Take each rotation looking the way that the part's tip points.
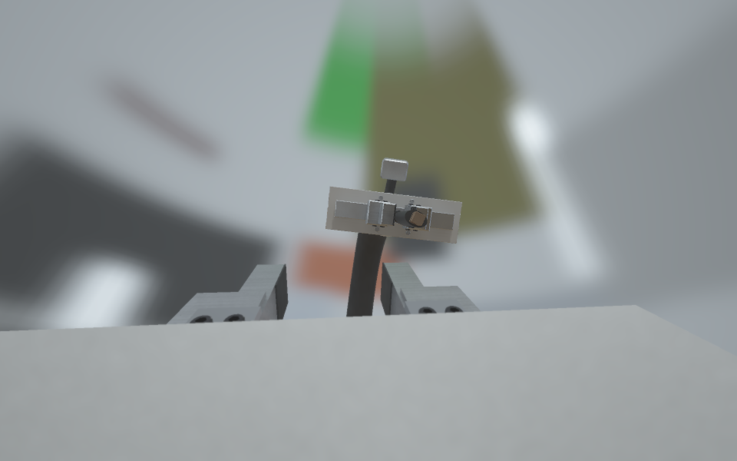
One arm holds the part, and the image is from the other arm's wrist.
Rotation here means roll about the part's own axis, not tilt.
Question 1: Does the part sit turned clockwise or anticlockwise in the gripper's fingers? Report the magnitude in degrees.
17 deg anticlockwise
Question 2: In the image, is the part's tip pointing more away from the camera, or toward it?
toward
